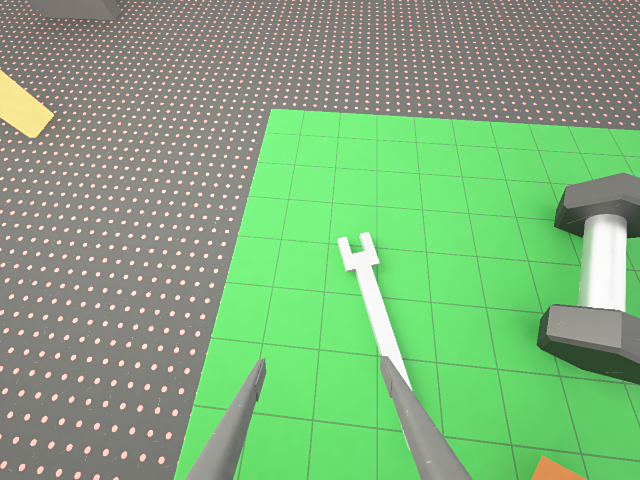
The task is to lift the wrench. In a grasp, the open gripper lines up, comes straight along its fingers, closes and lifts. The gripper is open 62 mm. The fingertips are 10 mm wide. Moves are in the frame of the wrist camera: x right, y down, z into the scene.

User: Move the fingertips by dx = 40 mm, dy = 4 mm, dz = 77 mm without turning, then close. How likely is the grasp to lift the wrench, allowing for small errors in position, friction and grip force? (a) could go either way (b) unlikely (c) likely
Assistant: c

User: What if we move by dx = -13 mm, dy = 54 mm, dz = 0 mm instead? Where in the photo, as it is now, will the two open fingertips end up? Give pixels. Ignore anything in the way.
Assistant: [242, 463] and [357, 460]

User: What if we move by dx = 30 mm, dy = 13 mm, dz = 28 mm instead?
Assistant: [321, 360] and [414, 357]

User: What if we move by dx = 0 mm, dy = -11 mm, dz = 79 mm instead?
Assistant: [287, 303] and [356, 302]

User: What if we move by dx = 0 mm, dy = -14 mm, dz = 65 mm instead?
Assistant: [284, 304] and [359, 302]
